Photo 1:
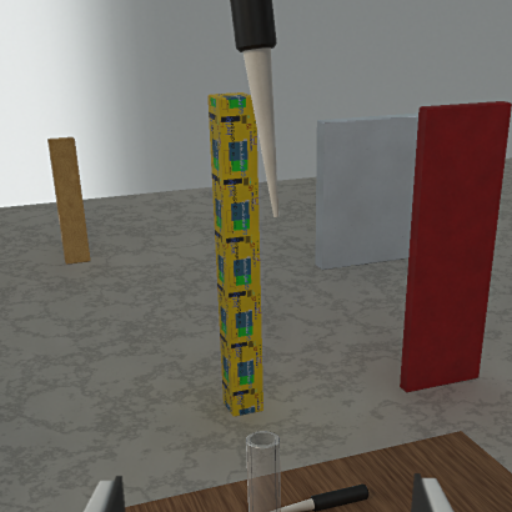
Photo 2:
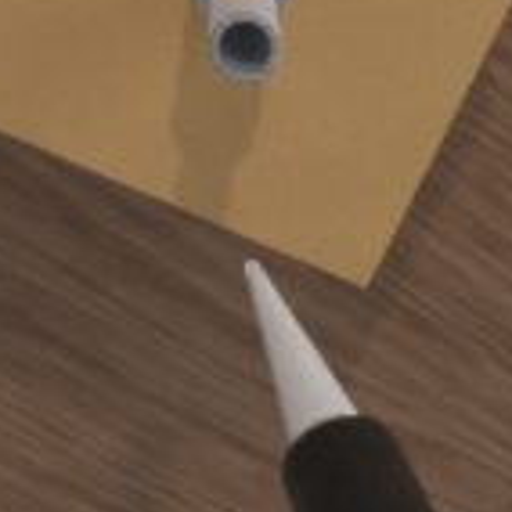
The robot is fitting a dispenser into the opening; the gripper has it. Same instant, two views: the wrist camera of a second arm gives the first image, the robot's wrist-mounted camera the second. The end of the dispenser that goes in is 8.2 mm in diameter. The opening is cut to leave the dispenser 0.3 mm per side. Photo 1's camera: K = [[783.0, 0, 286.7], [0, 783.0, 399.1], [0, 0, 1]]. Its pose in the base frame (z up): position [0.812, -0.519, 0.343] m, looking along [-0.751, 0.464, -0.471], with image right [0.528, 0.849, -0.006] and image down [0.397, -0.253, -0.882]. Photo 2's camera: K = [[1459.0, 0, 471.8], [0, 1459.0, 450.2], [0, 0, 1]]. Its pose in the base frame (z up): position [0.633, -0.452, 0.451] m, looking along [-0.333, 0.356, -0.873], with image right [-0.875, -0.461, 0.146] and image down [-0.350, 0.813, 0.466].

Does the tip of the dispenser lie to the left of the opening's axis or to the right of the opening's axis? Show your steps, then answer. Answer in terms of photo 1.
Tip at [276, 216], opening at [262, 438]
Gap along the axis ≈ 75.8 mm
Pushed straight in, it lands at [279, 427]
Its miss has a component of 16.5 px to the right
Scale that way ≈ 2.83 px/mm
Offset = 16.5 / 2.83 = 5.8 mm
Answer: Right
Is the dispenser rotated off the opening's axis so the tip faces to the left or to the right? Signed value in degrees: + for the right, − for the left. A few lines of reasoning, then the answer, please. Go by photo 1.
Tip at [276, 216]
50 mm back along its center line: [255, 42]
If it were straight, that would be at [274, 40]
The difference has a component of 18.2 px to the left
At about 3.5 px/mm, that's 18.2 / 3.5 = 5.2 mm
Its rear end leans asin(5.2 / 50) = 6° that way, so its tip points to the right
Answer: 6
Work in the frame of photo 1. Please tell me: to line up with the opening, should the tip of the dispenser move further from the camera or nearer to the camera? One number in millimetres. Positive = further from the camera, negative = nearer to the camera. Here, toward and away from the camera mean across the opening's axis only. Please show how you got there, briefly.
Photo 1: tip at [276, 216], opening at [262, 438]
Photo 2: tip at [251, 266], opening at [245, 47]
Let g be the gap along the axis, d the offset away from photo 1's camera, and s the offset to the right in photo 1
s ≈ 5.8 mm
In photo 1 it looks 69.1 mm out along the axis: 0.86 g + 0.51 d - 0.01 s = 69.1
In photo 2 it looks 26.0 mm out along the axis: 0.22 g + 0.81 d + 0.54 s = 26.0
Solving: g = 75.9 mm, d = 7.6 mm
Answer: -7.6
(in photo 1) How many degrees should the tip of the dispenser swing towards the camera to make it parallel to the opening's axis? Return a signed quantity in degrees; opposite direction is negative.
-8
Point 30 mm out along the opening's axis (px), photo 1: [260, 360]
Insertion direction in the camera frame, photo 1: [0.01, 0.88, 0.47]
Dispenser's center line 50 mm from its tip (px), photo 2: [345, 474]
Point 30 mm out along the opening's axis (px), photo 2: [247, 93]
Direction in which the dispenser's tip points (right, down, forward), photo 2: [-0.30, -0.50, 0.81]
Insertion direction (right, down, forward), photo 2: [-0.15, -0.47, 0.87]
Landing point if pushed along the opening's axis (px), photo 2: [245, 107]
